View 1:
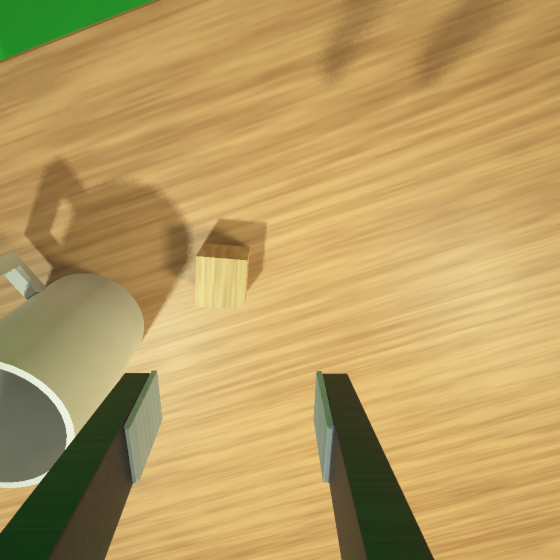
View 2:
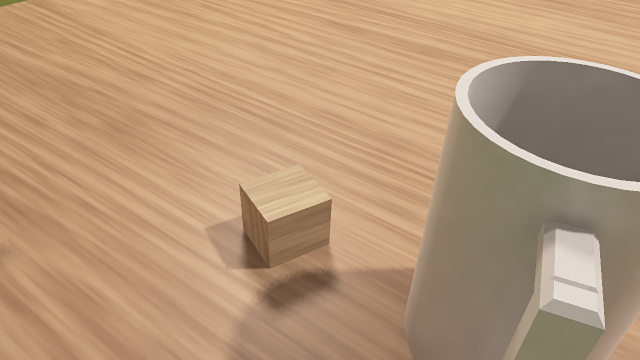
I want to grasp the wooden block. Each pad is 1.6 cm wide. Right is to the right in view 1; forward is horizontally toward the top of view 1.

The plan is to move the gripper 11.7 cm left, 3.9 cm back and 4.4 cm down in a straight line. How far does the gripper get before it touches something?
All the way
